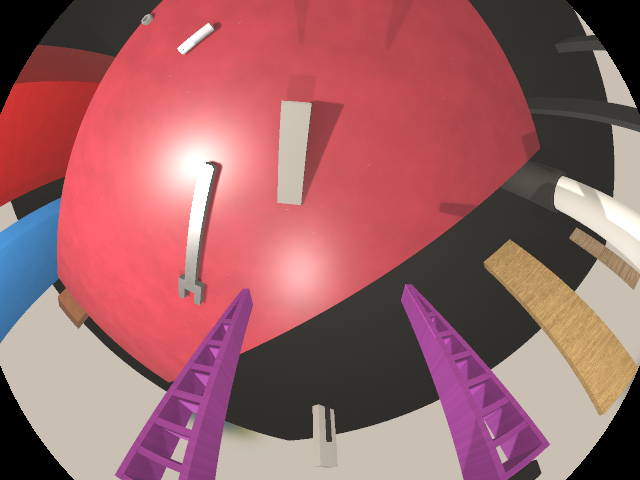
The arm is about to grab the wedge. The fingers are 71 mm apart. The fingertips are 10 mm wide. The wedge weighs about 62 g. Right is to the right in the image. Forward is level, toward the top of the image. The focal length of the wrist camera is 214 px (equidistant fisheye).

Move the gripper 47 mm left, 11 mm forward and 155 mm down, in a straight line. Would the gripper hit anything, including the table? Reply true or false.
false

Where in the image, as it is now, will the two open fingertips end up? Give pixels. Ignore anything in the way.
(246, 194) and (309, 191)
